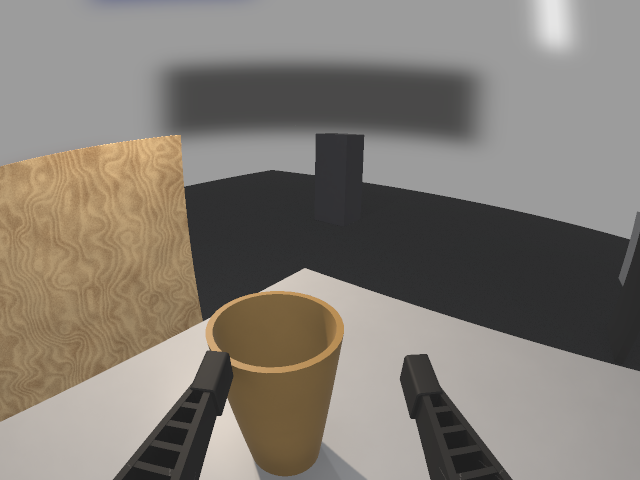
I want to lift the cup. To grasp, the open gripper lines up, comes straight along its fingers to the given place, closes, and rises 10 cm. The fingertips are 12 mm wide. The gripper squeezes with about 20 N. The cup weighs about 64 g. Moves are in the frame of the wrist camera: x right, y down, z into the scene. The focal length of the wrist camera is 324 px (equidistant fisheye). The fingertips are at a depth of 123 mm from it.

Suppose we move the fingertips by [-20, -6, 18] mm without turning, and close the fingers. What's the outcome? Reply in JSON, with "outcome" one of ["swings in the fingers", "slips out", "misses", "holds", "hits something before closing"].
{"outcome": "holds"}
